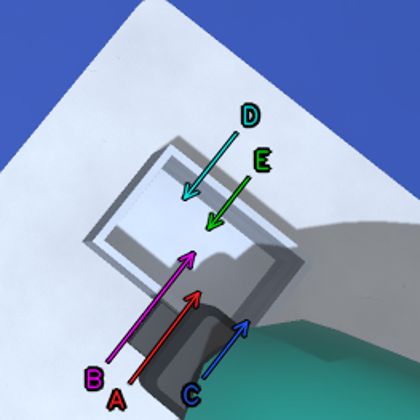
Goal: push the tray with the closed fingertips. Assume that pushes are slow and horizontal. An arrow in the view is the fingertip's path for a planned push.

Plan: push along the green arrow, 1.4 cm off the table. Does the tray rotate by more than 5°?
No.

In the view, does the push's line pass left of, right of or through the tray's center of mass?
Through it
